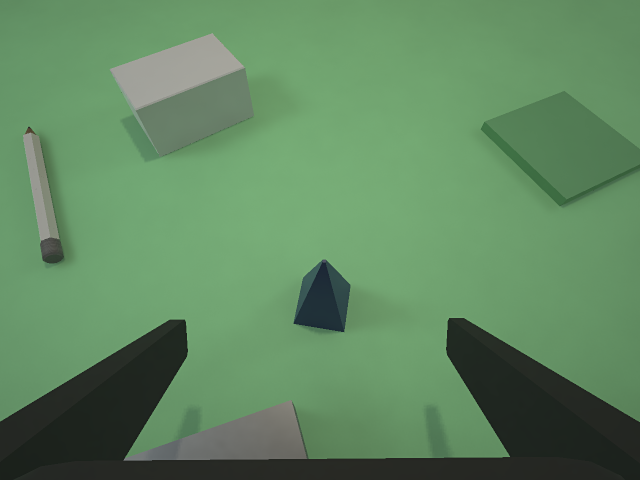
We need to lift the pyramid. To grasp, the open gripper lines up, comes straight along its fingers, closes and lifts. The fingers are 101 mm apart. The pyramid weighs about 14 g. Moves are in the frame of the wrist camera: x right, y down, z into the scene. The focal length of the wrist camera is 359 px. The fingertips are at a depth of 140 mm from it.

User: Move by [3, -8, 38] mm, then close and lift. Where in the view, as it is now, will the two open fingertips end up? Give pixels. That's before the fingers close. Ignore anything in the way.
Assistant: [222, 300] and [426, 299]

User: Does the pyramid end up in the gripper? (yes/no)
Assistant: no

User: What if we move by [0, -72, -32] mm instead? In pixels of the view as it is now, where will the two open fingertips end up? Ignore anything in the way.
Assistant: [146, 123] and [485, 122]
